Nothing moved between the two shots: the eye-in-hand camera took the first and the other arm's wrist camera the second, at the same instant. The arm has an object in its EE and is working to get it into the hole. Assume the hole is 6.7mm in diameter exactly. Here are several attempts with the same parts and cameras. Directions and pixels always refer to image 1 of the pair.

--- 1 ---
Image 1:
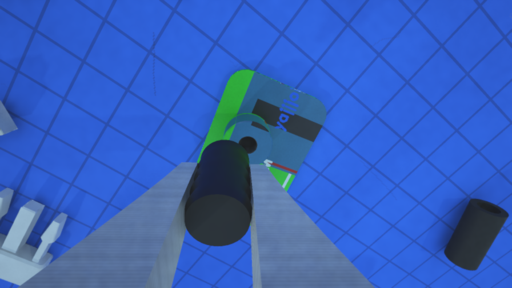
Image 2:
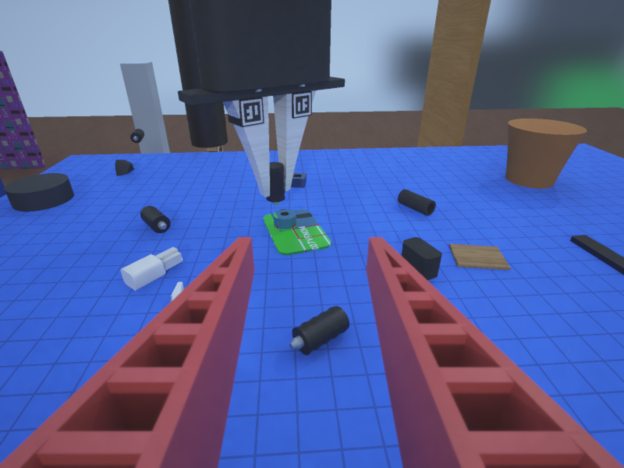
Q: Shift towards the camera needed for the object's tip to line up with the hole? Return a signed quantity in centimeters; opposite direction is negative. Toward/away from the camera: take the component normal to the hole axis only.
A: -0.08
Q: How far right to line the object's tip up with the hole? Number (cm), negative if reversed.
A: 0.75
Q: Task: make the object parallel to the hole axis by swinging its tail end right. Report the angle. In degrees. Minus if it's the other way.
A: 0
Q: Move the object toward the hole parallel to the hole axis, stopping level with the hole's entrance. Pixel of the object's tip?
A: [227, 142]

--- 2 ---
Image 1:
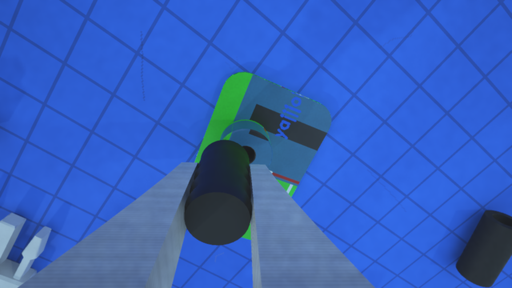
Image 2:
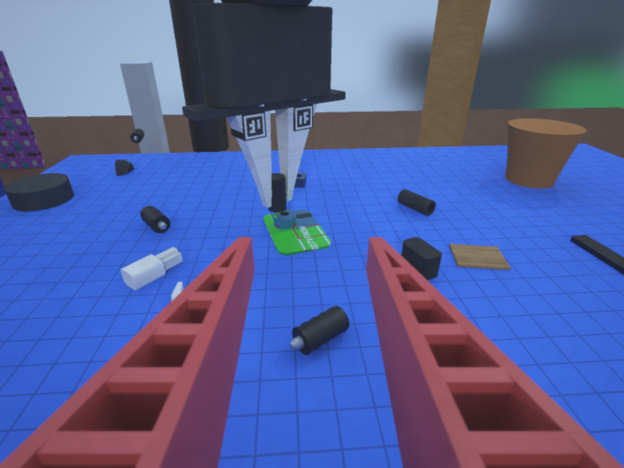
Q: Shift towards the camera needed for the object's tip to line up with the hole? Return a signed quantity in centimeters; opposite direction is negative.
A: -0.04
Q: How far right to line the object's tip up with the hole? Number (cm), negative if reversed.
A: 0.64
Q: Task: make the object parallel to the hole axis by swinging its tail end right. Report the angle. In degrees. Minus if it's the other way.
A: 0
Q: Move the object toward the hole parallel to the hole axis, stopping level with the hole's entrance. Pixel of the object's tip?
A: [226, 153]

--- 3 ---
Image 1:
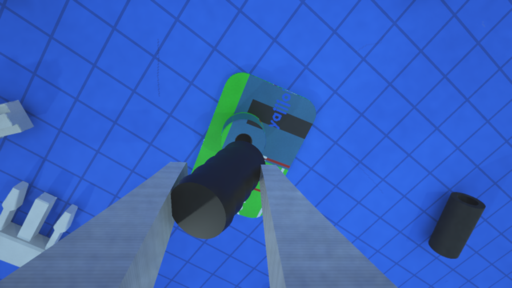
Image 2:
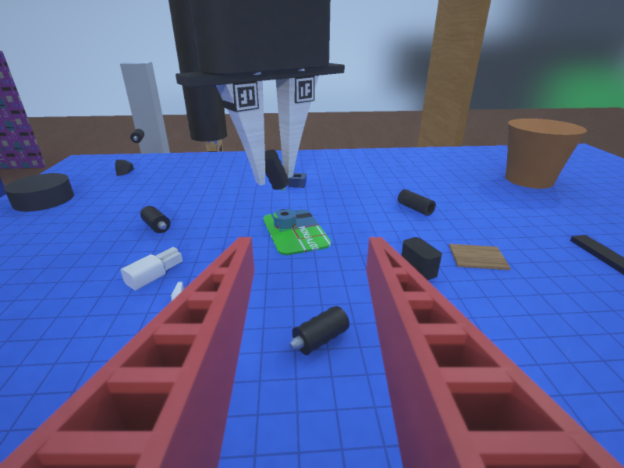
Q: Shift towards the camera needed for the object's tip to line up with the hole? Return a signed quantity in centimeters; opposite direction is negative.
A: -0.24
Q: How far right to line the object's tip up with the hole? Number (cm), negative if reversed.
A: -0.16
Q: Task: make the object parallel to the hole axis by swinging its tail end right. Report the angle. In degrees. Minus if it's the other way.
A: 21
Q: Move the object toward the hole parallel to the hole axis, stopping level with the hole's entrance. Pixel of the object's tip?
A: [247, 135]
